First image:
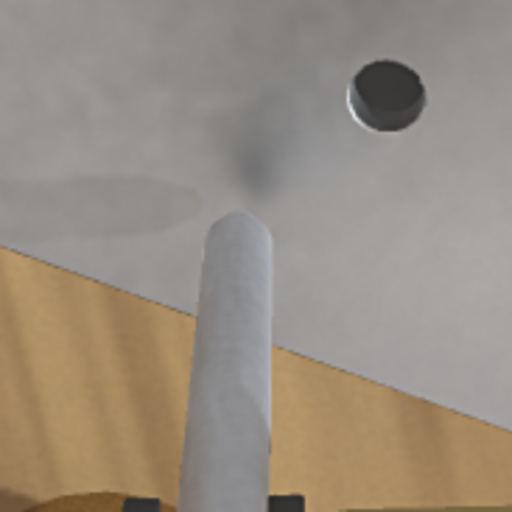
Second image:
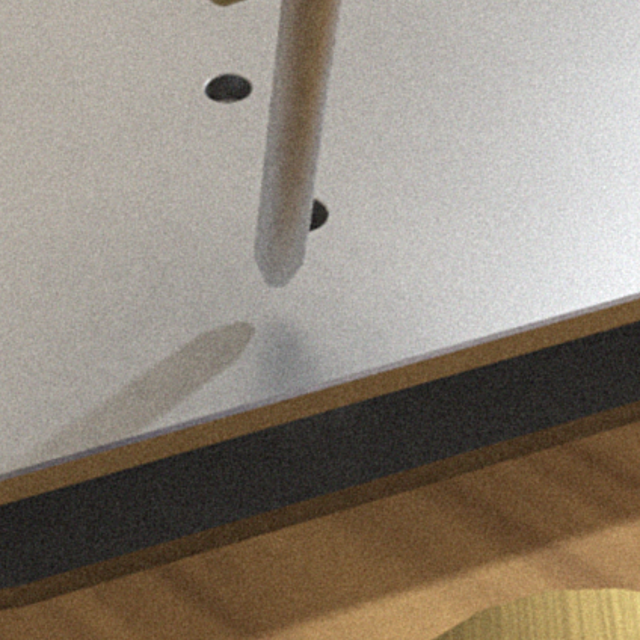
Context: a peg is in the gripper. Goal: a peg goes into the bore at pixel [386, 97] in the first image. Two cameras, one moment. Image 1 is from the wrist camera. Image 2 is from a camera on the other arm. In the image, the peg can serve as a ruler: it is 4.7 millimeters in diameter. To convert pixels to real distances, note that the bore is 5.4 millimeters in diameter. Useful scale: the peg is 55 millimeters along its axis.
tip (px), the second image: (276, 278)
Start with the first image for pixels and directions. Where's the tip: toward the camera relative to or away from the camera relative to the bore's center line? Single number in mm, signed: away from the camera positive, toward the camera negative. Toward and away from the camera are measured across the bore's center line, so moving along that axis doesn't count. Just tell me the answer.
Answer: 10.5
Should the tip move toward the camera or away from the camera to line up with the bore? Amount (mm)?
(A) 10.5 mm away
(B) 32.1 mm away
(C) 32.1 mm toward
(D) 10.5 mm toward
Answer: D
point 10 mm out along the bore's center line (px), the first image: (377, 157)
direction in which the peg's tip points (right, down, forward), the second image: [-0.02, 0.78, 0.62]
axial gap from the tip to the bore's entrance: 3.7 mm
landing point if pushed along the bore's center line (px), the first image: (247, 201)
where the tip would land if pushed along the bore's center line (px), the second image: (276, 306)
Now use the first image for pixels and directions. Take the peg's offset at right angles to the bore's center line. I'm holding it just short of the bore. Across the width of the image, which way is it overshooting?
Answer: To the left.
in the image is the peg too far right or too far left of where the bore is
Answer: too far left
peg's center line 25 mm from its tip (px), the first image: (226, 449)
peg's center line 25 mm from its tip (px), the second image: (305, 48)
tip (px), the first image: (239, 225)
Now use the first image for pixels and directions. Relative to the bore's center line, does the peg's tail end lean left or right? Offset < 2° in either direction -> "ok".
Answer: right
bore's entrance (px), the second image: (300, 213)
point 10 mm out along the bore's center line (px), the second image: (301, 137)
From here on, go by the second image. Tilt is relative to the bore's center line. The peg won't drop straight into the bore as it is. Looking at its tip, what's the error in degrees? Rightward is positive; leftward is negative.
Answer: -6°
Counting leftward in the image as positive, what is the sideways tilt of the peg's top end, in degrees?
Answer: -6°
